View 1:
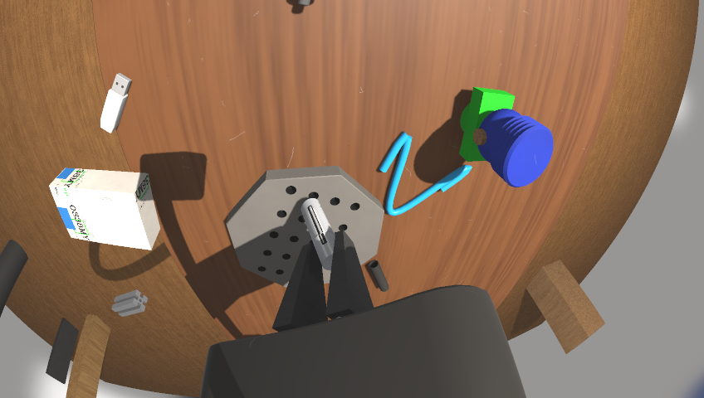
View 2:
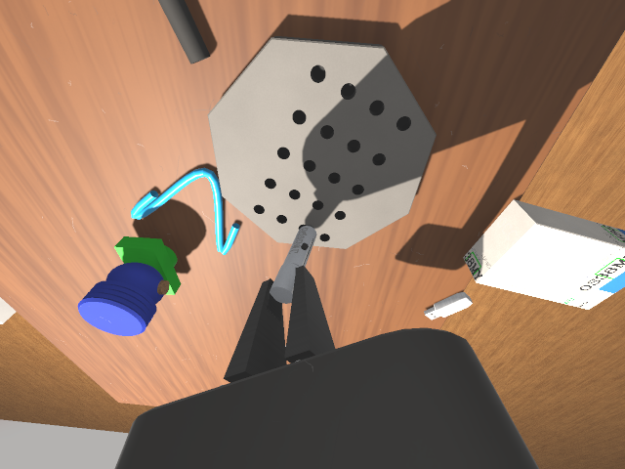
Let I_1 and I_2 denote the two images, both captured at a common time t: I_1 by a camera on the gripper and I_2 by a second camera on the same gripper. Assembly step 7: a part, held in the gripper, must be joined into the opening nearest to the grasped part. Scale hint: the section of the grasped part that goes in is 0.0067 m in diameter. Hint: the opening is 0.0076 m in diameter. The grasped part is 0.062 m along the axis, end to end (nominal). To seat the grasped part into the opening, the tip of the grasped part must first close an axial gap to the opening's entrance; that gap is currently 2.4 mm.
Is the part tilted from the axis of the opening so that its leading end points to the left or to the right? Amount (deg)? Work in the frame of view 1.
10° left
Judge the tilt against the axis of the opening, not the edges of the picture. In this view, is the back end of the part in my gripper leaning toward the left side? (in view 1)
No
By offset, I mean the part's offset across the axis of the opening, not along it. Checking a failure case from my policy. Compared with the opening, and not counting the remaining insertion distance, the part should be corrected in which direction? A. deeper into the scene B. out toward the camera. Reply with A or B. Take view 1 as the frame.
B
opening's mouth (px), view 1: (313, 196)
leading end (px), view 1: (307, 201)
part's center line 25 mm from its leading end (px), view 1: (316, 222)
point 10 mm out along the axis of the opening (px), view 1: (314, 204)
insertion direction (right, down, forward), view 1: [-0.20, -0.60, 0.78]
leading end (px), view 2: (309, 228)
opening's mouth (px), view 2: (303, 228)
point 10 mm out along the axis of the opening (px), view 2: (302, 237)
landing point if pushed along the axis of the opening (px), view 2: (309, 226)
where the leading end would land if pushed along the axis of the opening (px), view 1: (307, 199)
